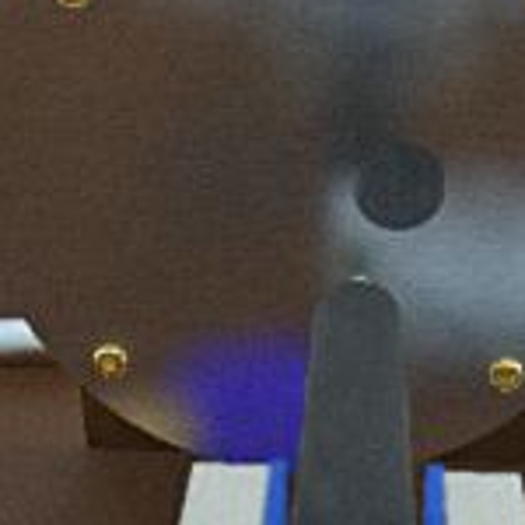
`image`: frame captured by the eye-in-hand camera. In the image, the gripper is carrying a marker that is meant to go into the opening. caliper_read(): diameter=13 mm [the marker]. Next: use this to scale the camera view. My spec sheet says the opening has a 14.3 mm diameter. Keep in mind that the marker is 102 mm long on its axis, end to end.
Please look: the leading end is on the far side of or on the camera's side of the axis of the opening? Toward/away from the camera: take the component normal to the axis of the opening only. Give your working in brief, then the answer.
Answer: Leading end at (359, 278), opening at (398, 186)
Gap along the axis ≈ 1.0 mm
Pushed straight in, it lands at (359, 275)
Its miss has a component of 88.9 px away from the camera
Scale that way ≈ 6.02 px/mm
Offset = 88.9 / 6.02 = 14.8 mm
=> far side

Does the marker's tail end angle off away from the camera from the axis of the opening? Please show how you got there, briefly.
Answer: If it were straight, the marker would be seen about 27° from end-on
It's seen about 19° from end-on
Its tail end leans 27 - 19 = 8° towards the camera, so its leading end points away from the camera
=> no

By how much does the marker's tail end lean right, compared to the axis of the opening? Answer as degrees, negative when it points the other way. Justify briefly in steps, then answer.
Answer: Leading end at (359, 278)
50 mm back along its center line: (356, 409)
If it were straight, that would be at (351, 457)
The difference has a component of 4.0 px right
At about 7.95 px/mm, that's 4.0 / 7.95 = 0.5 mm
Its tail end leans asin(0.5 / 50) = 1° that way, so its leading end points left
=> 1
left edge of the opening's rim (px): (351, 186)
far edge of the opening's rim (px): (397, 230)
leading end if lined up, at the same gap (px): (398, 189)
